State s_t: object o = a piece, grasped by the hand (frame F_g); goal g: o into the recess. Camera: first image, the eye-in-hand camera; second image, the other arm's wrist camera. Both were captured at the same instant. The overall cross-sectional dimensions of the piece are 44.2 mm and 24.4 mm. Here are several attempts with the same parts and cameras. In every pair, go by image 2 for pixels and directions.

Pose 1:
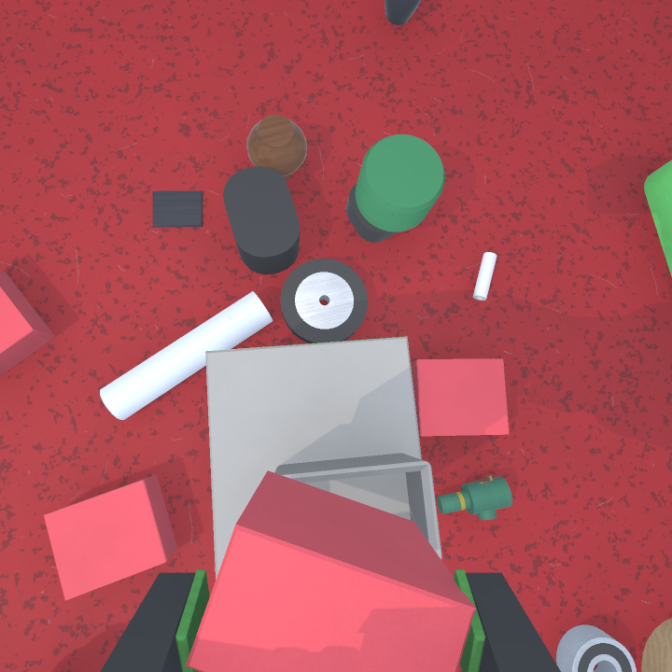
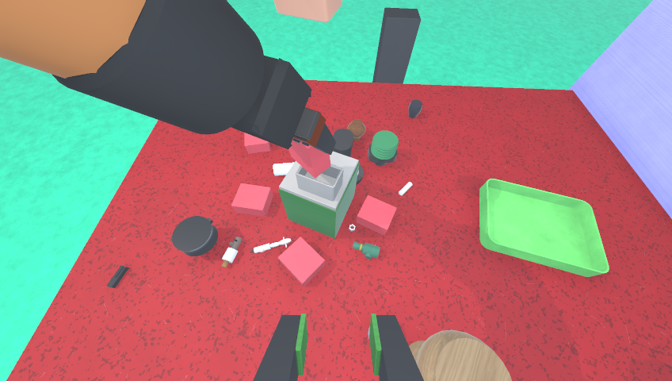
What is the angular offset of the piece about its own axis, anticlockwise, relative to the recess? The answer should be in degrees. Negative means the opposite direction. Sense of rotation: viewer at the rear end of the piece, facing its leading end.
-24
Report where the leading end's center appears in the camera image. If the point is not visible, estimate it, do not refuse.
[310, 161]

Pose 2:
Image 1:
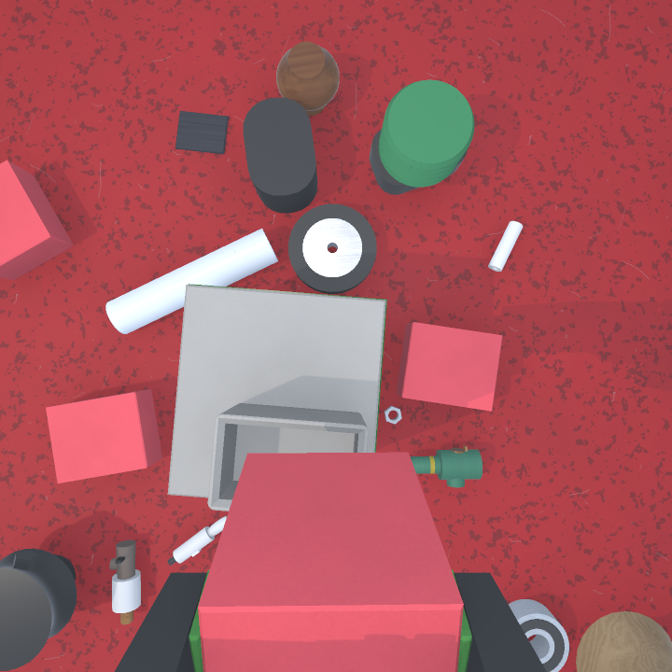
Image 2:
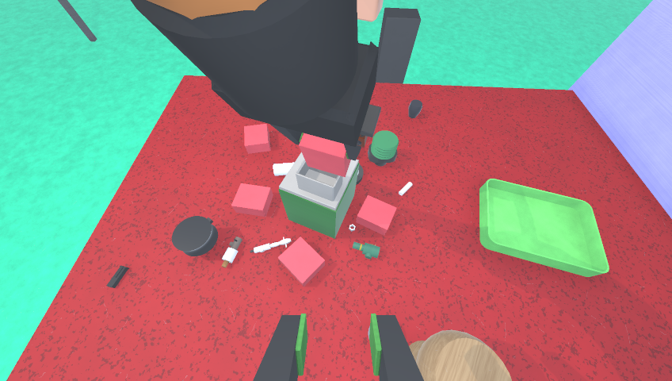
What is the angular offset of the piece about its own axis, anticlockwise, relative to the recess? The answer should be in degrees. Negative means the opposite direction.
+4
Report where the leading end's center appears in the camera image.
[329, 162]

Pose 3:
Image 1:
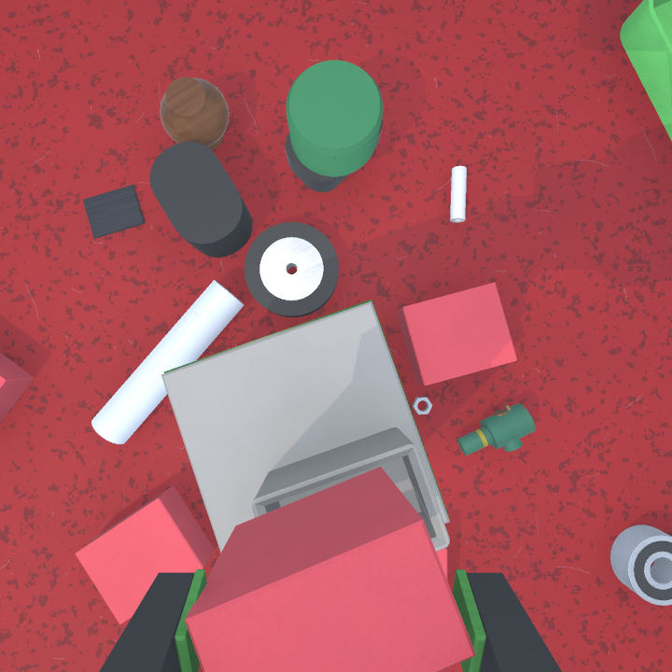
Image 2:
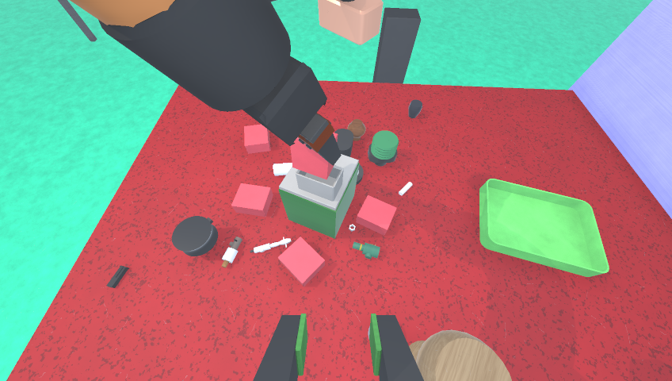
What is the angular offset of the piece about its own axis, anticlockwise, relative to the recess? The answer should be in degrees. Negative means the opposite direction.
+2
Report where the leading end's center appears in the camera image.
[313, 166]
